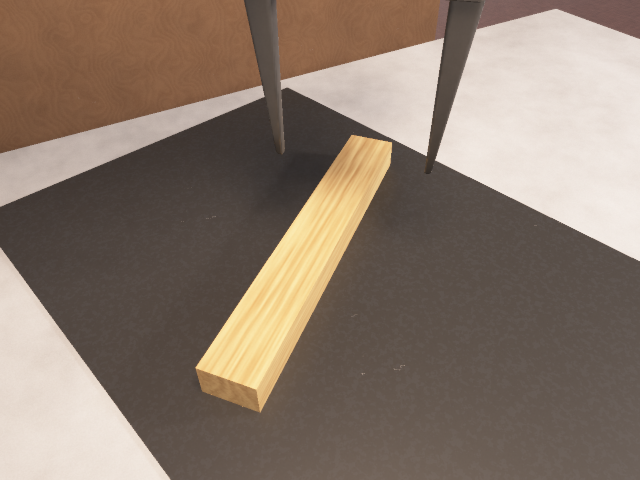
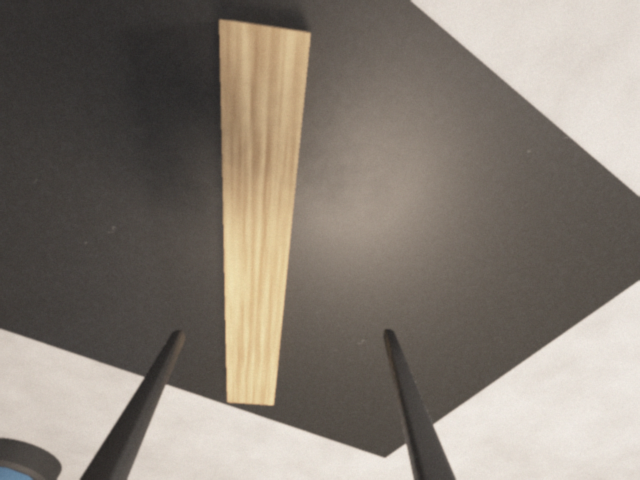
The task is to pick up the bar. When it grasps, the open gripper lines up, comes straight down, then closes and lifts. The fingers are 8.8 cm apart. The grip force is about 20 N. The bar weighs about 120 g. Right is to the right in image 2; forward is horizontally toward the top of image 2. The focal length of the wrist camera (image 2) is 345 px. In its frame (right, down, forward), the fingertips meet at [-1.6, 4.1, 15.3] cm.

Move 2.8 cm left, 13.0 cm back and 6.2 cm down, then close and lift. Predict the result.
It's held firmly, and lifts cleanly.
